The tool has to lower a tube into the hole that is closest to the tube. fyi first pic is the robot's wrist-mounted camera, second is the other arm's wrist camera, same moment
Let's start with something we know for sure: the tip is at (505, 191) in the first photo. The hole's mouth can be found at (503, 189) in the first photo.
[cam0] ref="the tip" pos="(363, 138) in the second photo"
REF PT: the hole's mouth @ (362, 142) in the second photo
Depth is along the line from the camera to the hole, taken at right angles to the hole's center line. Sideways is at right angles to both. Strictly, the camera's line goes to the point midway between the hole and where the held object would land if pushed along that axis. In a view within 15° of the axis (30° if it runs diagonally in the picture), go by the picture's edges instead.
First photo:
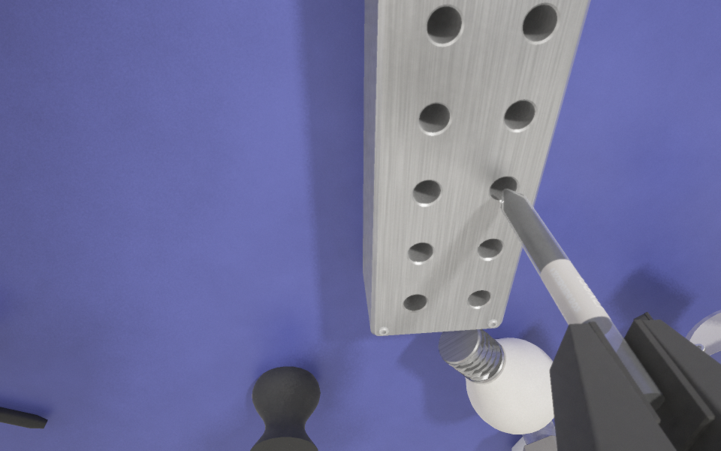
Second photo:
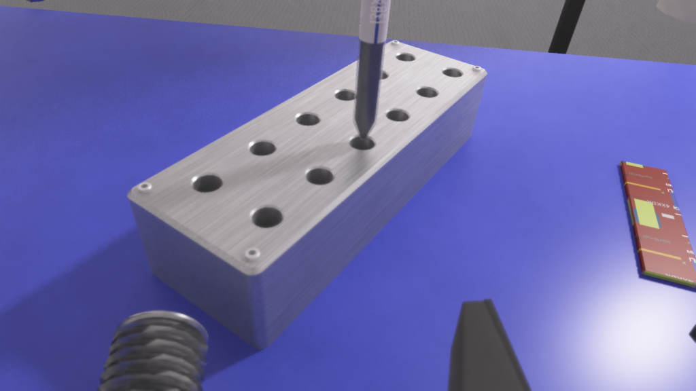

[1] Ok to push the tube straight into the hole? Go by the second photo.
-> Yes. It's lined up and straight, so guide it straight in.
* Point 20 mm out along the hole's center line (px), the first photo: (524, 222)
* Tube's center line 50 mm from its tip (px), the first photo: (570, 292)
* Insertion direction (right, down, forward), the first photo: [-0.09, -0.60, 0.80]
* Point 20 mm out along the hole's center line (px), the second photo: (366, 97)
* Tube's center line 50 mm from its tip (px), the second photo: (374, 13)
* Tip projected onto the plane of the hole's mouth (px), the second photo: (362, 141)
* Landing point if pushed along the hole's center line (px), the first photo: (504, 189)
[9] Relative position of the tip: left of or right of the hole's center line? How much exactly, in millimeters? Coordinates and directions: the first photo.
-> 0 mm
